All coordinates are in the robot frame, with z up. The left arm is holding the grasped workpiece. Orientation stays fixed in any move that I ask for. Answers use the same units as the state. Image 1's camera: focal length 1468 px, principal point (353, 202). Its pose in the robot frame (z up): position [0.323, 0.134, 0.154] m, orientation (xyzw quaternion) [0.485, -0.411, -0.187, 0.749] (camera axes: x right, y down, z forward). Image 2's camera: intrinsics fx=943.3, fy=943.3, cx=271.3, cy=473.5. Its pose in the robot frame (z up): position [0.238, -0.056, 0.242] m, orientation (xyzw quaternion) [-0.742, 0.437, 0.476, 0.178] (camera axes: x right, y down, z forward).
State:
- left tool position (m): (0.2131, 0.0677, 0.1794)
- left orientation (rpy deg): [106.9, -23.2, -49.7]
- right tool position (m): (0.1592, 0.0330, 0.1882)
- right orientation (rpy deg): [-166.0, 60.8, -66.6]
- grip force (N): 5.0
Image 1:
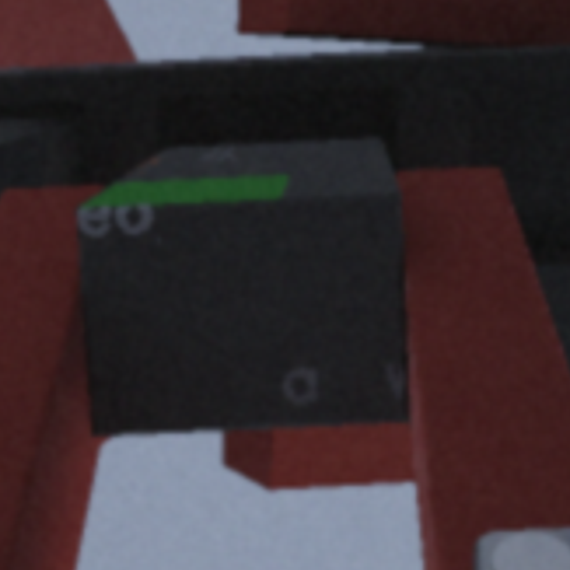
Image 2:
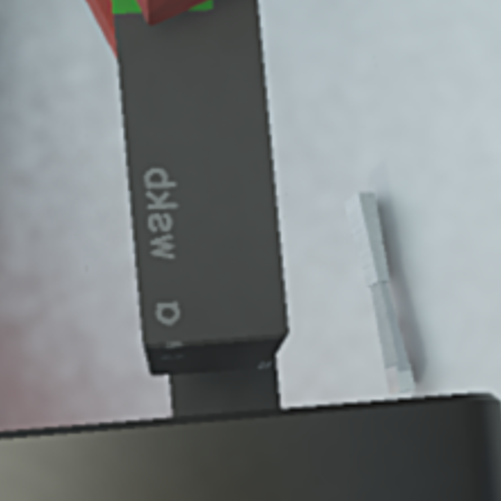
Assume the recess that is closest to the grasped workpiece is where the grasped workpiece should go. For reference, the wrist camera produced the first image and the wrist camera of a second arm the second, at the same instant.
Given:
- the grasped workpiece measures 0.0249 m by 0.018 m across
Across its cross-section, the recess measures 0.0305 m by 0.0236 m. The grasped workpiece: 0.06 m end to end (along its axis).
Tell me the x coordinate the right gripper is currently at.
0.1592
